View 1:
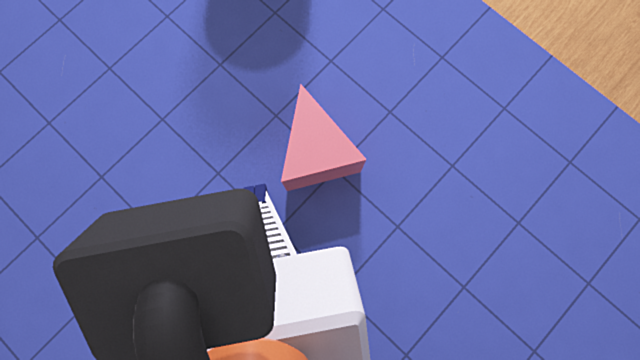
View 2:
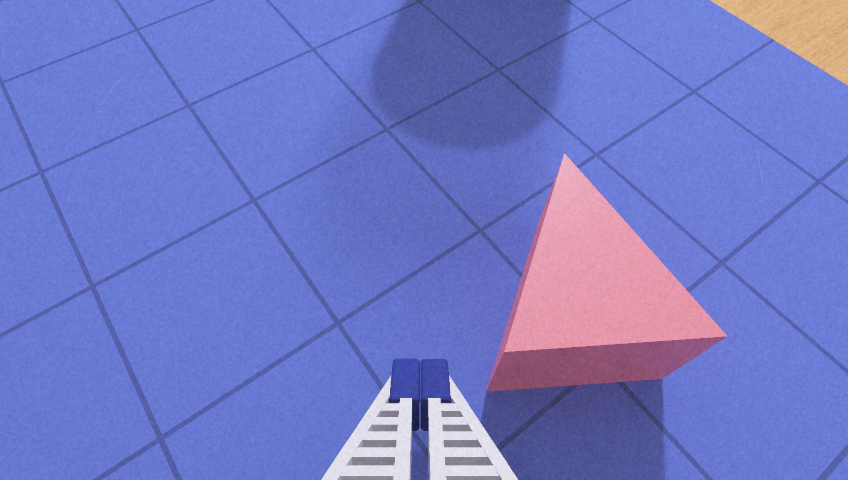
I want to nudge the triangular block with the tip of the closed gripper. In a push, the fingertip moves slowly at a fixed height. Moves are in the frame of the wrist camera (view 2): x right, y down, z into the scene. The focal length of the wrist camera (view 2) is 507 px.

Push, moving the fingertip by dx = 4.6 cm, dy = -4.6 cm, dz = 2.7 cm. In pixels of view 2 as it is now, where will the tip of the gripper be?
(562, 210)

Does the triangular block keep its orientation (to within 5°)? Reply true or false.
false
